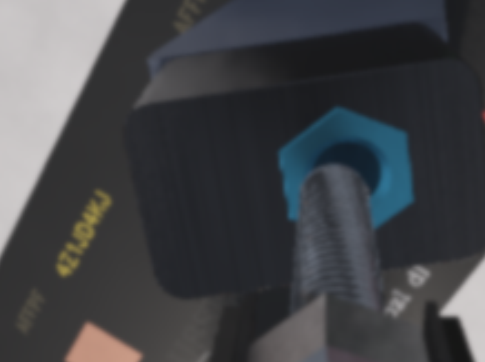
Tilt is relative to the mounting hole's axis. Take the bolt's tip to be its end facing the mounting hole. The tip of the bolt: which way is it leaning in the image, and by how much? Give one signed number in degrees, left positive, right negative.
-2.7°
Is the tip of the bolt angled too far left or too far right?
Too far right
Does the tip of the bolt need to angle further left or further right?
Further left
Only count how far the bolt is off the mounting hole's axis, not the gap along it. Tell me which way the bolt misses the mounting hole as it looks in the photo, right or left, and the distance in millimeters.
Left, 4.0 millimeters
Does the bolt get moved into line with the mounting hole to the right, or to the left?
right
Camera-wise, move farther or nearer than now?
Farther
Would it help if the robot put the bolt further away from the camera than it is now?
Yes
